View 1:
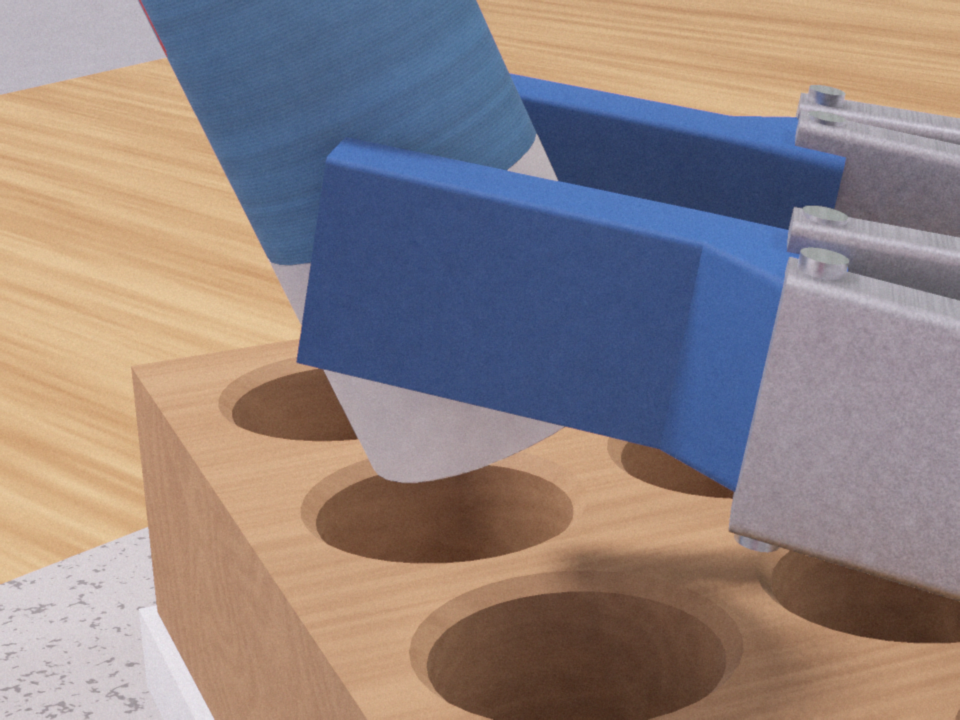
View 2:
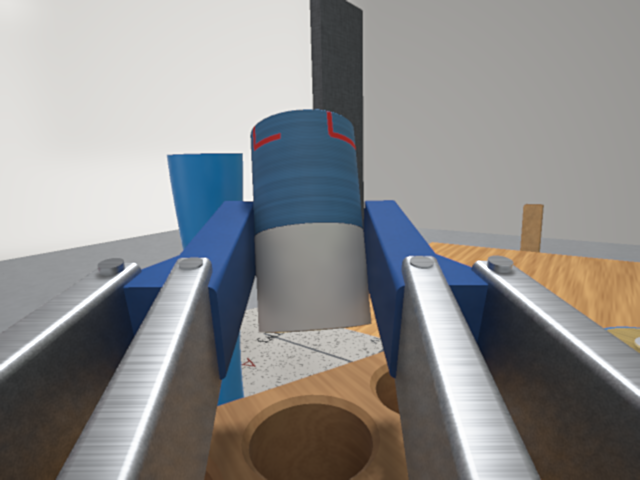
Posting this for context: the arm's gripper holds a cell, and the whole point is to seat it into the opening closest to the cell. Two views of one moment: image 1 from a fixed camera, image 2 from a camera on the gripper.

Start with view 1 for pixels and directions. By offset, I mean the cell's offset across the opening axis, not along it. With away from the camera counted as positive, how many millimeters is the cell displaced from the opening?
3 mm

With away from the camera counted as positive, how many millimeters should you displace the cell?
-3 mm

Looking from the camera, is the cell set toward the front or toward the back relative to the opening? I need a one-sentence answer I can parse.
It is set toward the back.

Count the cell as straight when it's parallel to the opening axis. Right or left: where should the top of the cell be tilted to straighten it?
right

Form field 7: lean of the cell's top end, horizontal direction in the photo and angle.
Left, 22°

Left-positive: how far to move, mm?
-7 mm

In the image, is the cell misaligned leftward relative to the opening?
Yes

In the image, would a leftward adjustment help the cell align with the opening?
No
